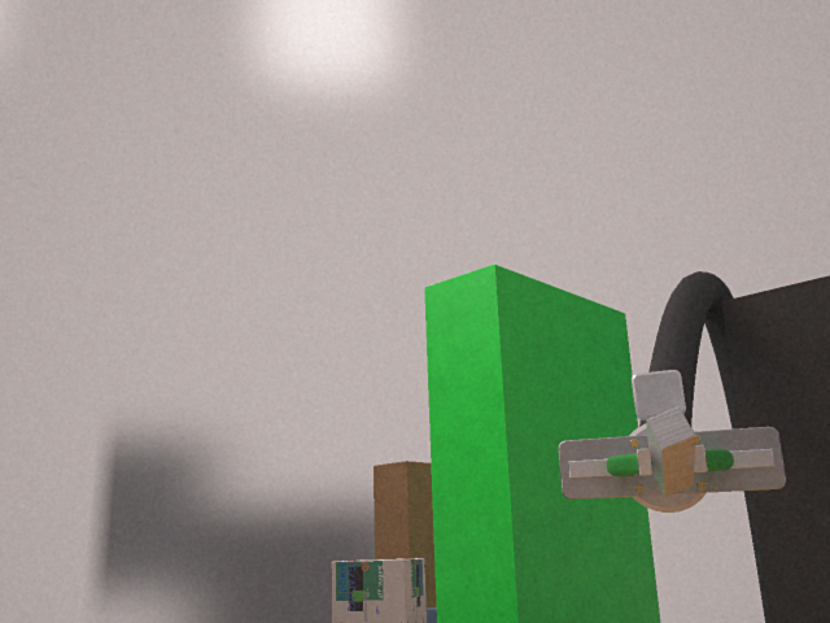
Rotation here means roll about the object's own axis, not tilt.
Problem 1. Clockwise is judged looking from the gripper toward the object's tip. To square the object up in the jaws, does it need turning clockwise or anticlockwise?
Anticlockwise
